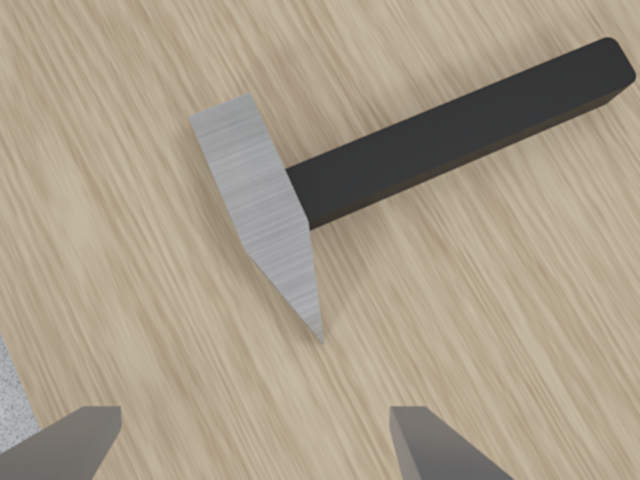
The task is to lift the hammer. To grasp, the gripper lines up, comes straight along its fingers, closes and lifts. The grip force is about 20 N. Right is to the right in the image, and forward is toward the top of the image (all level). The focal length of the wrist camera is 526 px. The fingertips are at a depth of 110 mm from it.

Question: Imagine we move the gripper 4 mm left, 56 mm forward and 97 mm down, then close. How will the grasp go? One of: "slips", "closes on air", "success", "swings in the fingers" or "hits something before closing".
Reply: closes on air

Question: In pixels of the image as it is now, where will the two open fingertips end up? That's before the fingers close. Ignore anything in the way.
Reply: (203, 242) and (339, 243)

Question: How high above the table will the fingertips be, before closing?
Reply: 31 mm
